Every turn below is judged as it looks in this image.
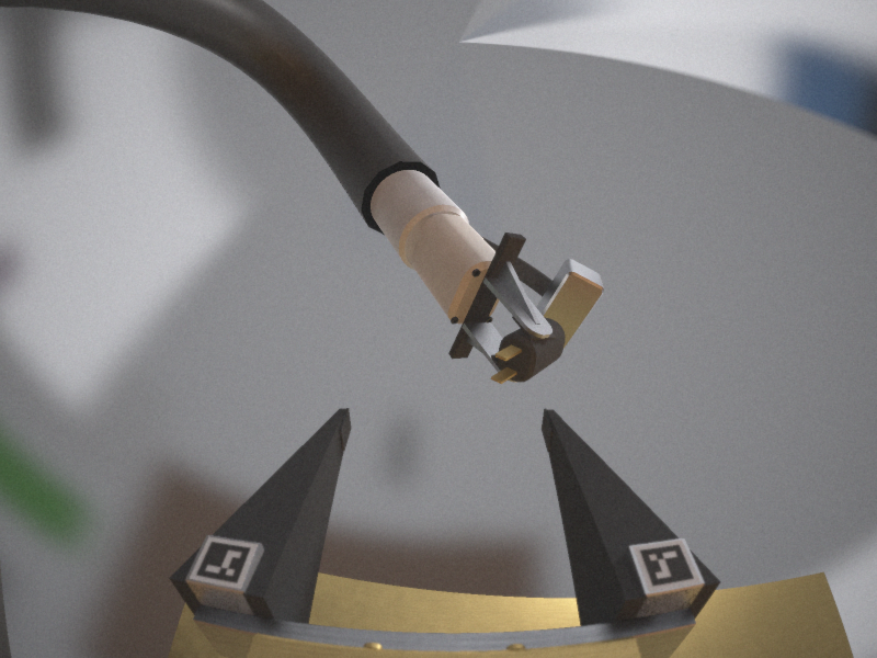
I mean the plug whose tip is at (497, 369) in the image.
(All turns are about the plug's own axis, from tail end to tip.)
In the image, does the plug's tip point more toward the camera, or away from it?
toward
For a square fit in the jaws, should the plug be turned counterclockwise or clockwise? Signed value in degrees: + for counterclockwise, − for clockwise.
-18
